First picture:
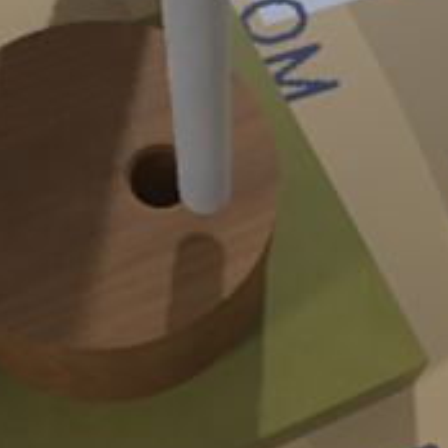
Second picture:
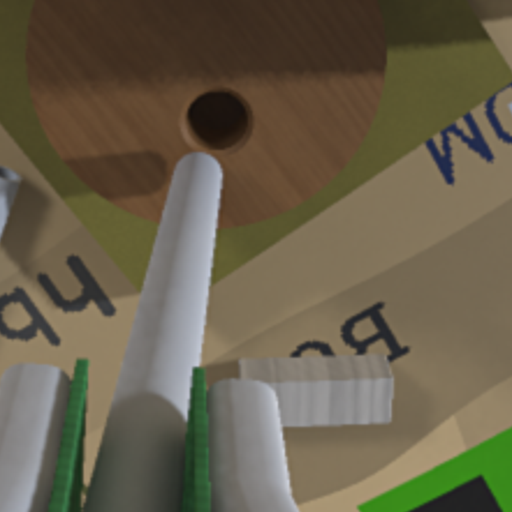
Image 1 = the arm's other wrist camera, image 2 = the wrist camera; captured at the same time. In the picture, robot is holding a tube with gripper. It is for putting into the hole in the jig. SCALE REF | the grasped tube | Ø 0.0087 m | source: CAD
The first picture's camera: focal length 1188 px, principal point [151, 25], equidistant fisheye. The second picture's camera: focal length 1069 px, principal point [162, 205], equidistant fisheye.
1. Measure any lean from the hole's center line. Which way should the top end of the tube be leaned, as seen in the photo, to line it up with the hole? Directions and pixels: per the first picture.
Right
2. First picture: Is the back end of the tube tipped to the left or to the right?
left
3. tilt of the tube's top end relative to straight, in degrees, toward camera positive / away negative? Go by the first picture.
+2°
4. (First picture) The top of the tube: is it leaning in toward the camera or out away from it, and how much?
In toward the camera, 2 degrees
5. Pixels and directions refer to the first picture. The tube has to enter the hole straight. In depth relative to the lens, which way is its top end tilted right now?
Toward the lens
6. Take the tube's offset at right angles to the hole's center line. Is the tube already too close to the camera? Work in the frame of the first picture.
Yes
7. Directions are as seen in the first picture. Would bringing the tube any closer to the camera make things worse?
Yes
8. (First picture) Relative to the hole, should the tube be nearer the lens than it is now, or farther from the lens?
Farther
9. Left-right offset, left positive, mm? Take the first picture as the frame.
-7.7 mm
